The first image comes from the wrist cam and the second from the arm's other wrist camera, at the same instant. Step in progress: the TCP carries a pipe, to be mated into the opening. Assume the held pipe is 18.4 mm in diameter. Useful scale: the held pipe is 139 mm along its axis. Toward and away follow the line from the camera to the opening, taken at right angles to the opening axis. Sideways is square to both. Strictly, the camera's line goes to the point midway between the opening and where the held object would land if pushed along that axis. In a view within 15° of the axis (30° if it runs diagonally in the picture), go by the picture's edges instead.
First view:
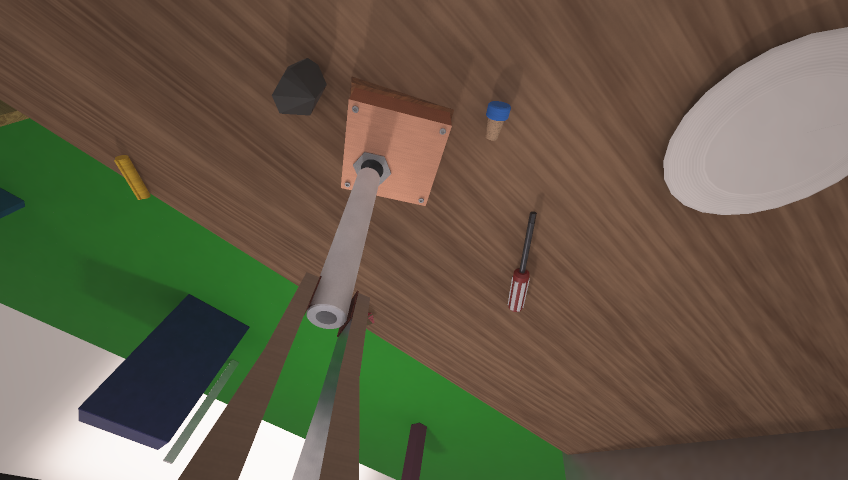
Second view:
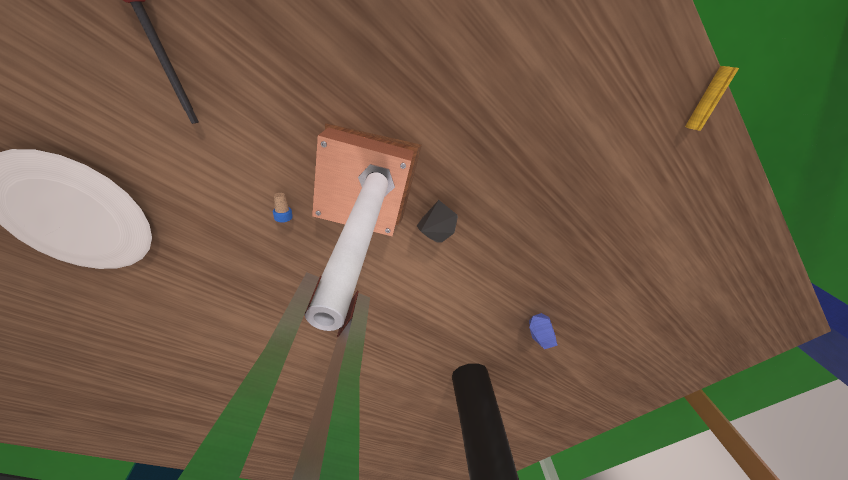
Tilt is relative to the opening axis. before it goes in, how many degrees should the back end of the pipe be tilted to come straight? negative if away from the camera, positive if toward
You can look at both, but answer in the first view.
-4°

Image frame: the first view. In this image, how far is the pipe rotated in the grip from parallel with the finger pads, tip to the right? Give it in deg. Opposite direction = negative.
-2

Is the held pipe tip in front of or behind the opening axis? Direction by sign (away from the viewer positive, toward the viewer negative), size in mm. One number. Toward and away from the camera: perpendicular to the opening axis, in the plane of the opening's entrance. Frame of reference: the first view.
3.5

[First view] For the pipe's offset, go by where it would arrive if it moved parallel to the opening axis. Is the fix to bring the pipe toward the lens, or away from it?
Toward the lens, 3.5 mm.

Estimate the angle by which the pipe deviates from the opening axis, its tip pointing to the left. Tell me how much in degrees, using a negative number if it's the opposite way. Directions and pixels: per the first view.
-1
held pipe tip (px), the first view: (368, 178)
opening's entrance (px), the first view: (372, 169)
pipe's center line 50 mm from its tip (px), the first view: (358, 212)
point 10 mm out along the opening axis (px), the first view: (370, 176)
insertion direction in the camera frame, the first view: [0.02, -0.68, 0.73]
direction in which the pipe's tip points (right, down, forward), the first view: [0.02, -0.63, 0.78]
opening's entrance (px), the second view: (376, 182)
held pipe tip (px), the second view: (376, 182)
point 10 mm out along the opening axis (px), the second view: (374, 187)
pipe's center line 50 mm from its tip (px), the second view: (364, 215)
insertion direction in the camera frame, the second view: [0.07, -0.55, 0.83]
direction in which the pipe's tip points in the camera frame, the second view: [0.08, -0.61, 0.79]
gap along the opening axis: 8.3 mm
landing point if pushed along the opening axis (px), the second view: (378, 179)
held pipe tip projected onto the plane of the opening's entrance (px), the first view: (370, 172)

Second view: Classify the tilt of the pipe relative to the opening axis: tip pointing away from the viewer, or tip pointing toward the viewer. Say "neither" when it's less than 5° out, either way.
neither

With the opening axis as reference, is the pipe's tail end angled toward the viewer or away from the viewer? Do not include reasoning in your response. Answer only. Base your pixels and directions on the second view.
away
